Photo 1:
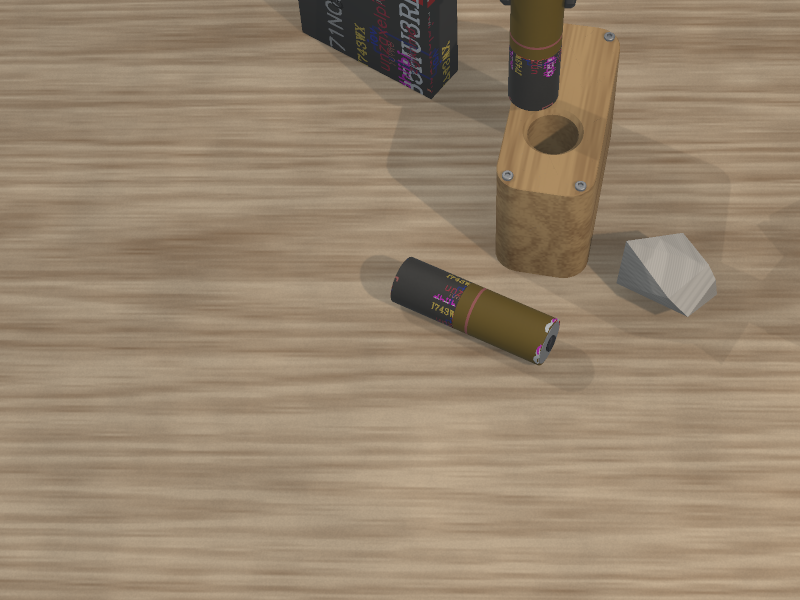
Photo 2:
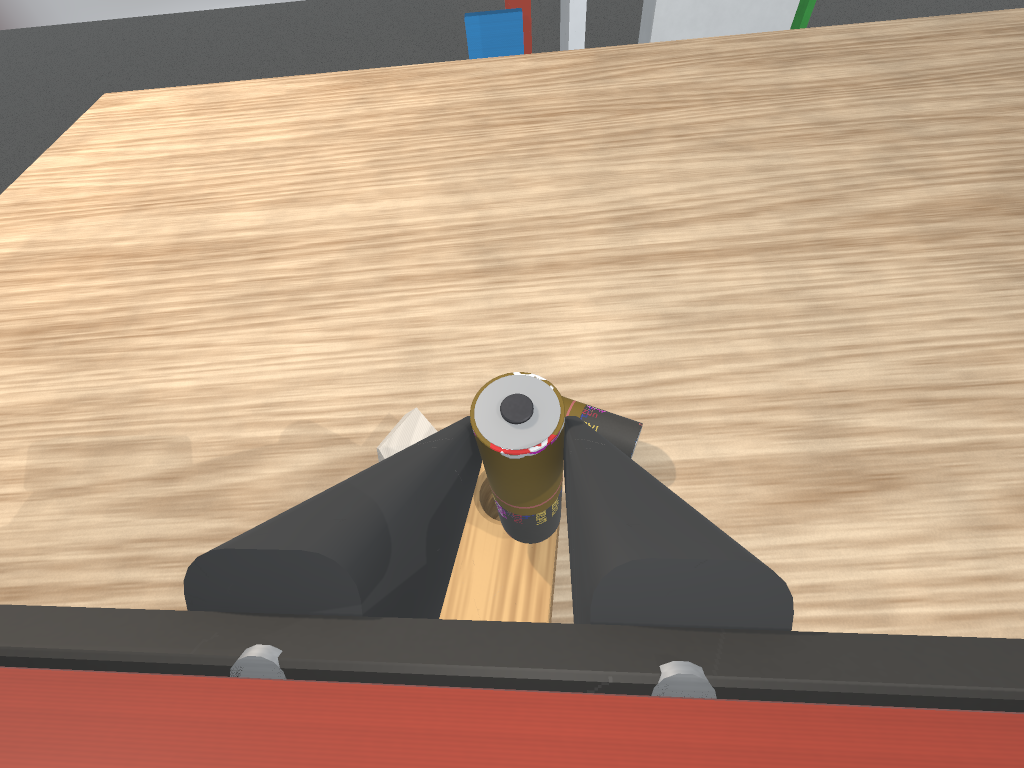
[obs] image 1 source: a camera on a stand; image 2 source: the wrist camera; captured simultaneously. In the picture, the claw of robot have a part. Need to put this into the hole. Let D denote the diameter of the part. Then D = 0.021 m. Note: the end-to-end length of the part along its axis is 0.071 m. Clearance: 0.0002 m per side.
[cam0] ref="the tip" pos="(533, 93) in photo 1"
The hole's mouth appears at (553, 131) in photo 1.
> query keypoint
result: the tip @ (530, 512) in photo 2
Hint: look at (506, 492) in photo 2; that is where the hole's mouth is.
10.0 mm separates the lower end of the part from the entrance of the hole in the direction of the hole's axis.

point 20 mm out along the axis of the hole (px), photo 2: (502, 469)
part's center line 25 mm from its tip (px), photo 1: (535, 50)
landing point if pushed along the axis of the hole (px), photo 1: (532, 108)
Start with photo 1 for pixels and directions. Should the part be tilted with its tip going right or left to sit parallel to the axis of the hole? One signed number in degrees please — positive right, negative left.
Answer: 0.3
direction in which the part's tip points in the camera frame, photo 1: [0.03, 0.59, 0.81]
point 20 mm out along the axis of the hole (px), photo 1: (555, 99)
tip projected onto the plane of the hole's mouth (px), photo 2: (531, 522)
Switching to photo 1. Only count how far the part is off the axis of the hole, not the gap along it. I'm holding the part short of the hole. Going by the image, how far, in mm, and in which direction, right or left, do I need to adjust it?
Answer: 9.1 mm, right
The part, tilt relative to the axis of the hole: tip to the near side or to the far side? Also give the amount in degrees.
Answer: near side, 2.0°
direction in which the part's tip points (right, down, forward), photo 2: [0.07, 0.55, 0.83]
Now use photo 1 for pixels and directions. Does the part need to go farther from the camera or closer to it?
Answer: Closer to the camera, by 11.7 mm.
